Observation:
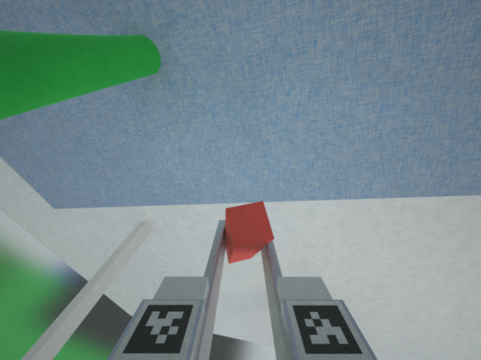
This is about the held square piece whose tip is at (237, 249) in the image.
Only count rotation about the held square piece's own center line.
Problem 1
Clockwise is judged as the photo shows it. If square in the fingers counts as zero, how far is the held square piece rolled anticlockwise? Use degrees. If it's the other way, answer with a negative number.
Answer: +14
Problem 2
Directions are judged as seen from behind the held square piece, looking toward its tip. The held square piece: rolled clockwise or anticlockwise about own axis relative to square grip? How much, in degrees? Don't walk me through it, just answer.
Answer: anticlockwise, 14°
